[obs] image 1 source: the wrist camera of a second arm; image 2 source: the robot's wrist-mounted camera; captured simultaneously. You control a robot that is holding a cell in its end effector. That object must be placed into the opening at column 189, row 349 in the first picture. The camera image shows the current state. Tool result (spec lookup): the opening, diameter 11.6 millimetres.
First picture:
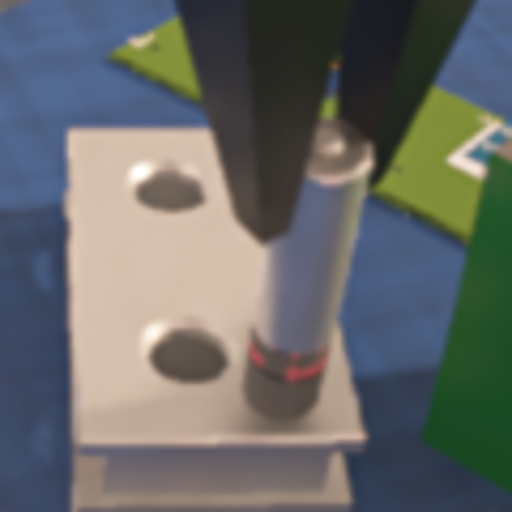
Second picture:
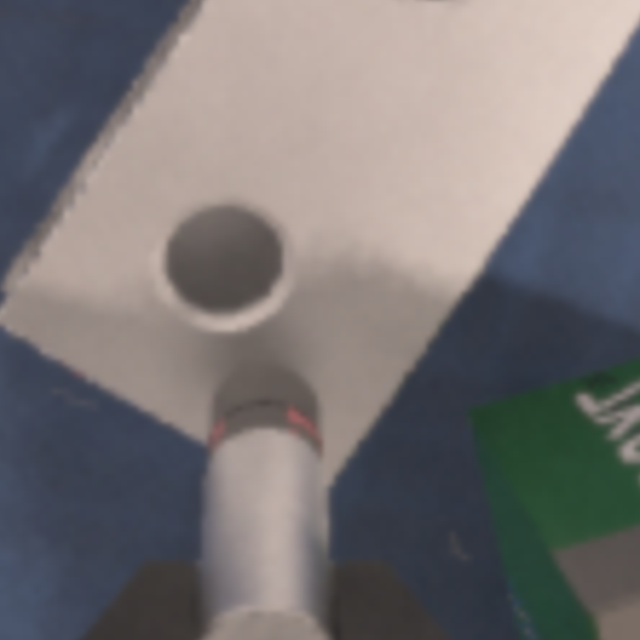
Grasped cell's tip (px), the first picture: (280, 391)
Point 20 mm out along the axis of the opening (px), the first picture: (200, 235)
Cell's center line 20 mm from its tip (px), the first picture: (299, 290)
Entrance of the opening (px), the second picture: (224, 264)
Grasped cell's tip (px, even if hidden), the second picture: (265, 410)
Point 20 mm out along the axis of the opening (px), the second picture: (238, 325)
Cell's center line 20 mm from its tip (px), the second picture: (265, 509)
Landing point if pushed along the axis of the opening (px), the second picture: (263, 403)
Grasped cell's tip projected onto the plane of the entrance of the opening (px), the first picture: (278, 401)
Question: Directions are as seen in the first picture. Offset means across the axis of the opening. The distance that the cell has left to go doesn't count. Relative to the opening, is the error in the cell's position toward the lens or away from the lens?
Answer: Toward the lens
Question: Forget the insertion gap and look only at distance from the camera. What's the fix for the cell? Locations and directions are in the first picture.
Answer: Move it away from the camera.
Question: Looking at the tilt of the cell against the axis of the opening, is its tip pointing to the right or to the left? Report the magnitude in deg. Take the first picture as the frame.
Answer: 1 degree left
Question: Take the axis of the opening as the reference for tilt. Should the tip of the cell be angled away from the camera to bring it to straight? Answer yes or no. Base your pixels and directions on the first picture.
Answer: no
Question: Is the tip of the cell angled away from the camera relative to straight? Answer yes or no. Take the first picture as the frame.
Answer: yes
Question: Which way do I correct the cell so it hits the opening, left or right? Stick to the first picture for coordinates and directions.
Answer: left
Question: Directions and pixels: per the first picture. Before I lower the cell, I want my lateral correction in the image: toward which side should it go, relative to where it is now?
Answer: The left.
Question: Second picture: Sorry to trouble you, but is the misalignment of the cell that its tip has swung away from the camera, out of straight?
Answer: No
